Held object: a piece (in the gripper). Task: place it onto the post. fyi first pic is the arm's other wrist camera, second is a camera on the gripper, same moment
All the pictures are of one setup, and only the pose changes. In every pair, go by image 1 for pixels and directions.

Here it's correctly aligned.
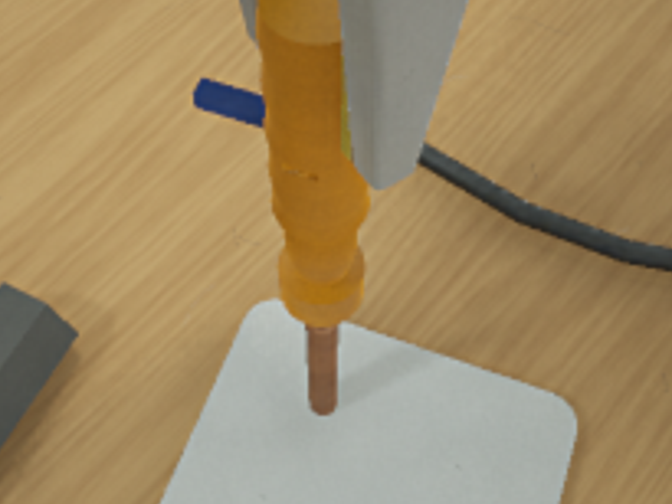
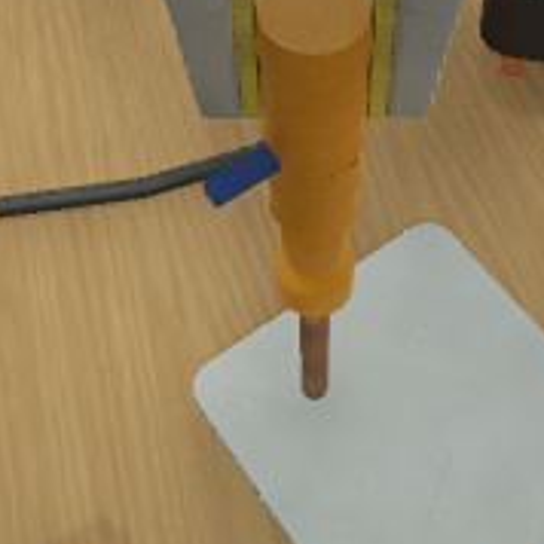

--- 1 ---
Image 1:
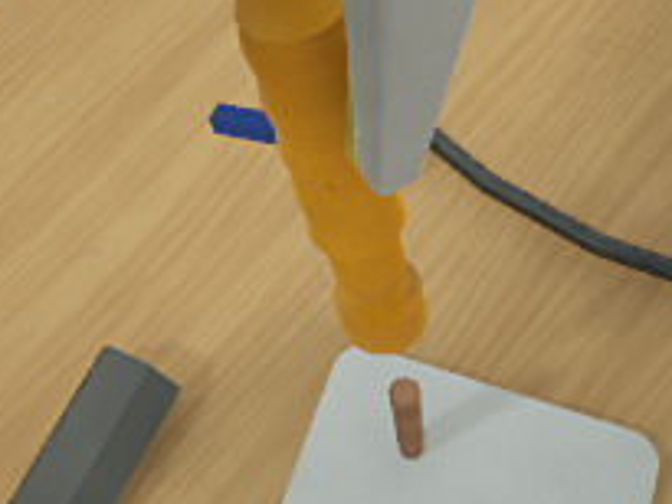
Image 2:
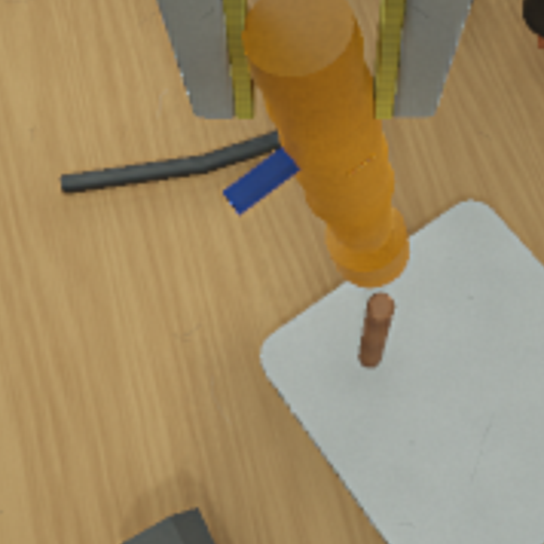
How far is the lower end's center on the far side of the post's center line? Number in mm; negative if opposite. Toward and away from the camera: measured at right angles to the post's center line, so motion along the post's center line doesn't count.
+3.3
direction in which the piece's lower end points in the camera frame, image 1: [0.22, 0.58, 0.78]

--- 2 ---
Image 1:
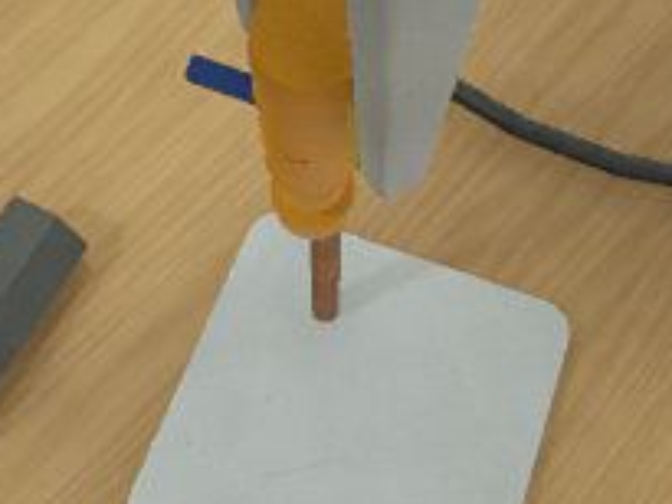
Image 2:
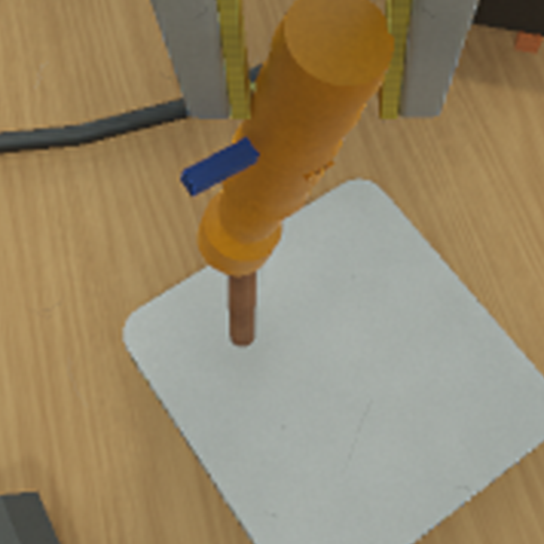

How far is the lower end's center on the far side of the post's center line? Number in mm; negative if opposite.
-0.1
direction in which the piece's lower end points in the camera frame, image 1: [0.02, 0.25, 0.97]
